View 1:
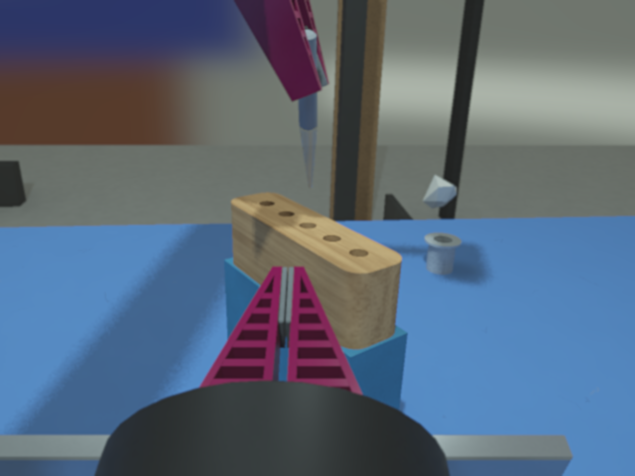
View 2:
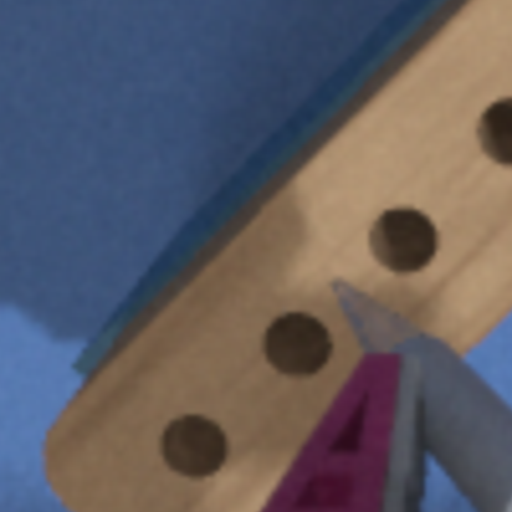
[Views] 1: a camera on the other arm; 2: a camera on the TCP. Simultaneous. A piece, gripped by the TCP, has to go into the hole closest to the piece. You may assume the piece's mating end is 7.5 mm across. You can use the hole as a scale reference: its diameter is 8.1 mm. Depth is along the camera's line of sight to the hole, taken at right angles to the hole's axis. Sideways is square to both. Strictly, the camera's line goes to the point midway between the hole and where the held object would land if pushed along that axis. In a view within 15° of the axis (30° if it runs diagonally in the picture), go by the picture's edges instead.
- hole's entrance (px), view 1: (307, 225)
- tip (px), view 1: (310, 187)
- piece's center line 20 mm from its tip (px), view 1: (309, 150)
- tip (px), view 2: (337, 284)
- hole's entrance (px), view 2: (403, 240)
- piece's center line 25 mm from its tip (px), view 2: (397, 350)
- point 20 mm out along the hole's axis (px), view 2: (384, 290)
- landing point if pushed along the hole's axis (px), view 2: (356, 242)
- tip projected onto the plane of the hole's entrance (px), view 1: (309, 221)

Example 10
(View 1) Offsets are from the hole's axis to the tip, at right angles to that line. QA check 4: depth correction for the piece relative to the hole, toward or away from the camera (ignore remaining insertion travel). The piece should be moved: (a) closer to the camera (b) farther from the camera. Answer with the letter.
a

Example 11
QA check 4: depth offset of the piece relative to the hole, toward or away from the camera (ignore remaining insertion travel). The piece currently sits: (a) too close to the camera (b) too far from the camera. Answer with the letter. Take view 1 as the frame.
b

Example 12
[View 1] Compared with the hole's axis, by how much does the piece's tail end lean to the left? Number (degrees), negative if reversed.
2.4

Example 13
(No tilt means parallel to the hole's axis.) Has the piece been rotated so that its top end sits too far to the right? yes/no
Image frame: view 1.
no

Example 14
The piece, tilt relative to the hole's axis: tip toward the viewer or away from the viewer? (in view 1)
away

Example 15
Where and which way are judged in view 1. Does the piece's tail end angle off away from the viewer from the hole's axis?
no

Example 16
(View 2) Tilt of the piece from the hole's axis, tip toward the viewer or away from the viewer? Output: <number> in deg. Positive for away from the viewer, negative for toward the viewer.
9.3

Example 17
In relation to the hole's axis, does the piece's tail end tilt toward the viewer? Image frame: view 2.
yes

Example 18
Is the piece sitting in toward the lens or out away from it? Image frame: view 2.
out

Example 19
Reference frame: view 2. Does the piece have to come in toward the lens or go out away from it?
in
